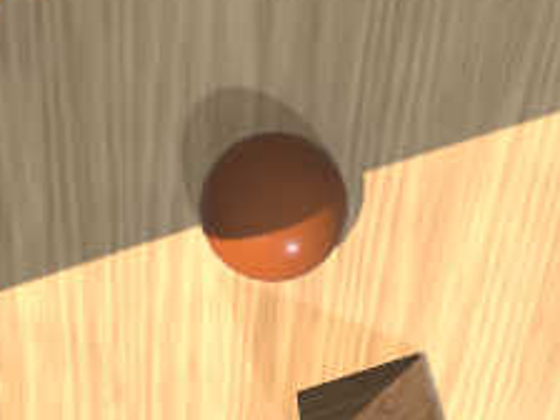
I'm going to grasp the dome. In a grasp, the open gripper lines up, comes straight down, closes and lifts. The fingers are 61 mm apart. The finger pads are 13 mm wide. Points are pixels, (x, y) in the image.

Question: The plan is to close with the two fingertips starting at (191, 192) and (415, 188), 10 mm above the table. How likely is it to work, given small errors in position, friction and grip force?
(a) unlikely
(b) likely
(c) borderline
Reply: c
